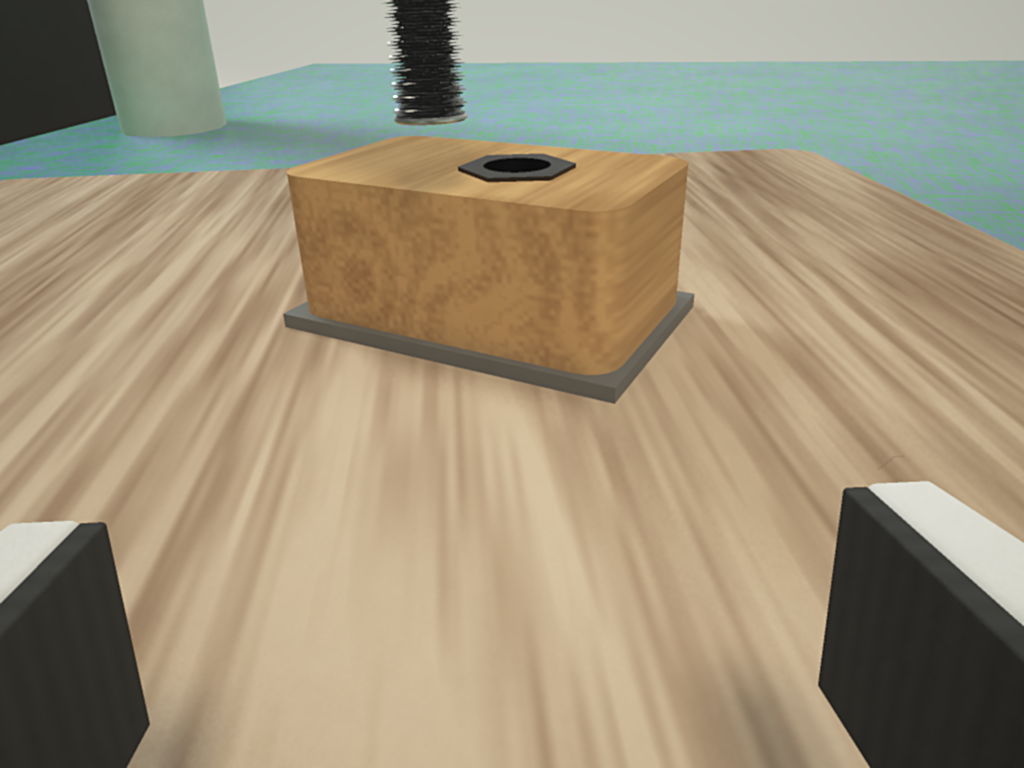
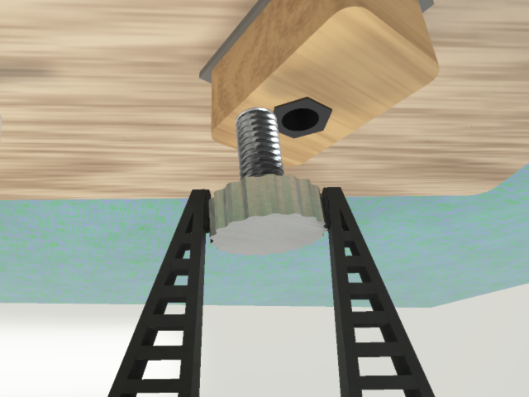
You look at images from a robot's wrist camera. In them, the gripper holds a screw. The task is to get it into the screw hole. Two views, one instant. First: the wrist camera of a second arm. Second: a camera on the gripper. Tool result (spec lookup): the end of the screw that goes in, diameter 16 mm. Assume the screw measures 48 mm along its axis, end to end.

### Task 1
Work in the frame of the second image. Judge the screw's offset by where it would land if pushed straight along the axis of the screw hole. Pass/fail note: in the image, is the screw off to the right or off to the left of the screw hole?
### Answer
Off to the left
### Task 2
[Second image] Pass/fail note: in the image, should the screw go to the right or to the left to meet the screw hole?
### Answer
To the right
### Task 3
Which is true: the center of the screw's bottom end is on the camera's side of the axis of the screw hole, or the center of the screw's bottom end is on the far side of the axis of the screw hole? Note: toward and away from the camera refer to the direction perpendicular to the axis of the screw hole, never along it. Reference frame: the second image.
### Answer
camera's side
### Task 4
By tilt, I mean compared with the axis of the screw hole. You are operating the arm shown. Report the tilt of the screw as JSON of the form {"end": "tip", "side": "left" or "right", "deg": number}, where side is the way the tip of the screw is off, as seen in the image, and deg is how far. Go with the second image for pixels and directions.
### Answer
{"end": "tip", "side": "left", "deg": 3}
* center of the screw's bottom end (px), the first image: [431, 120]
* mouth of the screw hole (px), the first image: [517, 164]
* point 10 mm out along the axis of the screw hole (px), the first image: [516, 122]
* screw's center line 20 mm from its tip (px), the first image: [422, 15]
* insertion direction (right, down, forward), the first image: [0.02, 0.88, 0.48]
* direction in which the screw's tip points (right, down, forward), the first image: [0.04, 0.90, 0.43]
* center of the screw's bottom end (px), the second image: [255, 119]
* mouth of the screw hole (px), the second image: [300, 120]
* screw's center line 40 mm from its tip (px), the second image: [266, 215]
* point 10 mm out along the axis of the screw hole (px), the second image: [302, 138]
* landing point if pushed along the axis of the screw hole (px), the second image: [254, 89]
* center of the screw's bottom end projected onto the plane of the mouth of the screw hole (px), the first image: [436, 190]
